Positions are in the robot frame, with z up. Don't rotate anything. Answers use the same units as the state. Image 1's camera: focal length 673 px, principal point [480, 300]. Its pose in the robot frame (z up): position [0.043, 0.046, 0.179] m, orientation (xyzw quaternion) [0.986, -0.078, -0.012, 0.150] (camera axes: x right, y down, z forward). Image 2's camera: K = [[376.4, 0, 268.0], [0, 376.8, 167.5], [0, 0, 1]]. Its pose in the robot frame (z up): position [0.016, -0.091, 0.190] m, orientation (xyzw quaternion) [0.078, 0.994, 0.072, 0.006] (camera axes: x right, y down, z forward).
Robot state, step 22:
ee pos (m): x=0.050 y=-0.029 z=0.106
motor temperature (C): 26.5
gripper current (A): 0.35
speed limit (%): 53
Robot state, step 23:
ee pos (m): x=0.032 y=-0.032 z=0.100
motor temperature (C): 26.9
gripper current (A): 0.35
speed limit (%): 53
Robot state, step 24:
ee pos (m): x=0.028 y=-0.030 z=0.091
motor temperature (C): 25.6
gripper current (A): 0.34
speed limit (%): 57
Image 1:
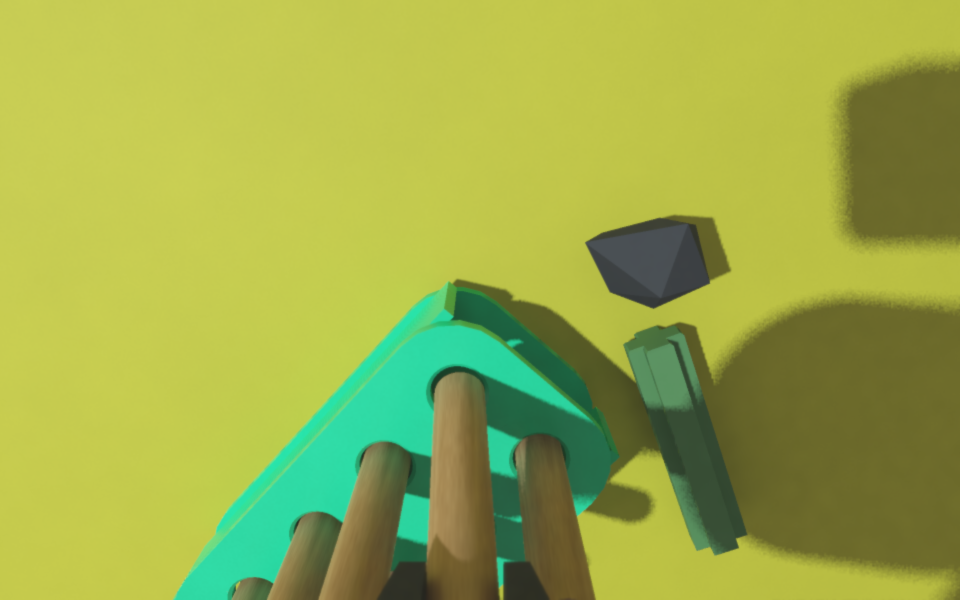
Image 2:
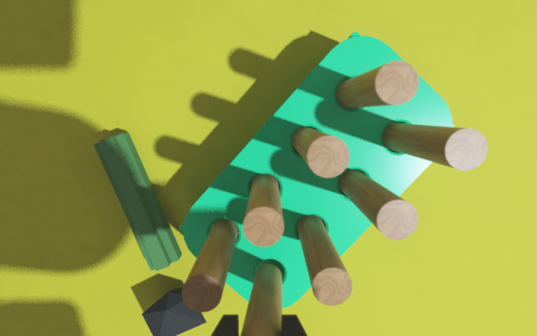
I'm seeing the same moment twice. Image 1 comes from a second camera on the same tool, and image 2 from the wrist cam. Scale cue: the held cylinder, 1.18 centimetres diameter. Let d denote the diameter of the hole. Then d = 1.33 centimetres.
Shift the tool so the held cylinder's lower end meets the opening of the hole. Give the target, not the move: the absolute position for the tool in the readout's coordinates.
x=0.027 y=-0.031 z=0.089
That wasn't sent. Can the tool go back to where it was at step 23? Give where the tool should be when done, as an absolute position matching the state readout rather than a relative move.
x=0.032 y=-0.032 z=0.100
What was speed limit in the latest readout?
57%
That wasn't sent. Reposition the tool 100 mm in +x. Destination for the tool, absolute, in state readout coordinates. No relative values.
x=0.128 y=-0.030 z=0.091
